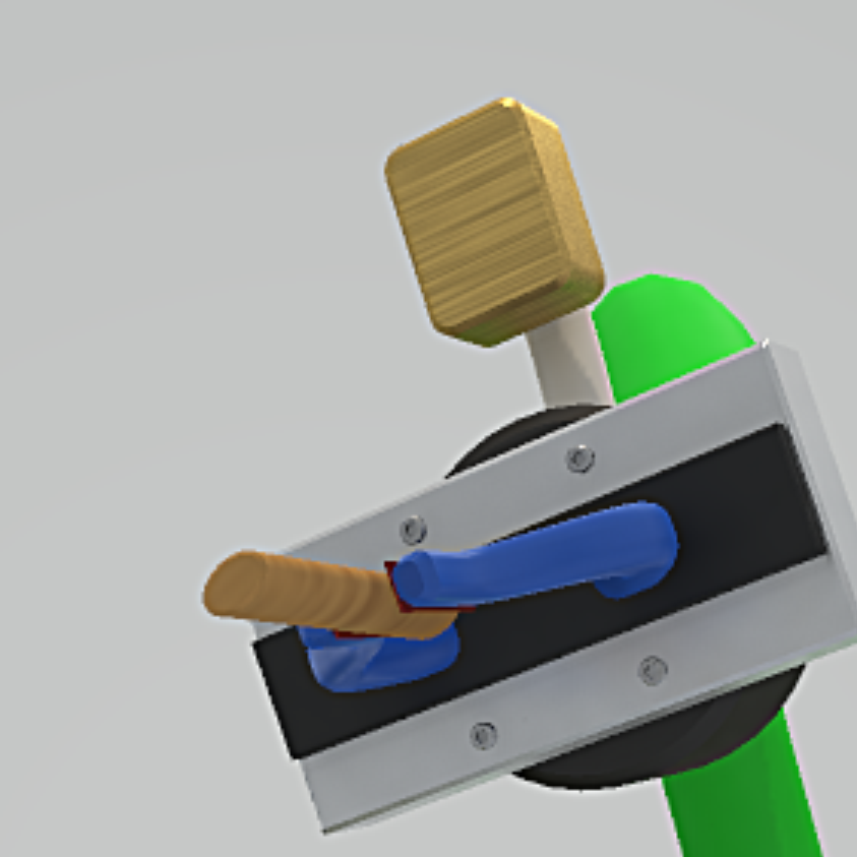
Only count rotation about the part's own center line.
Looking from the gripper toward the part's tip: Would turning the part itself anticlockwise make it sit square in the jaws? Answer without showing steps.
yes
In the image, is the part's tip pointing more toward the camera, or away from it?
toward
